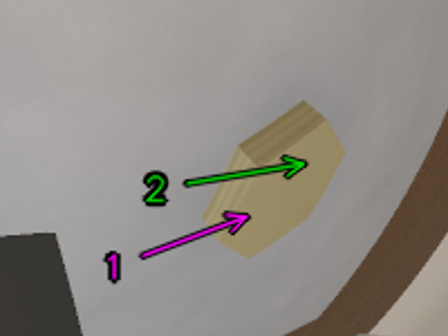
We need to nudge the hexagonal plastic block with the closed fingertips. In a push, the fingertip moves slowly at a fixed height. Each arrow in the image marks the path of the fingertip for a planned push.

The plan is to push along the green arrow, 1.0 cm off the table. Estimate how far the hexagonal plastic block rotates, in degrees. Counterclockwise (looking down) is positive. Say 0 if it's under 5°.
-23
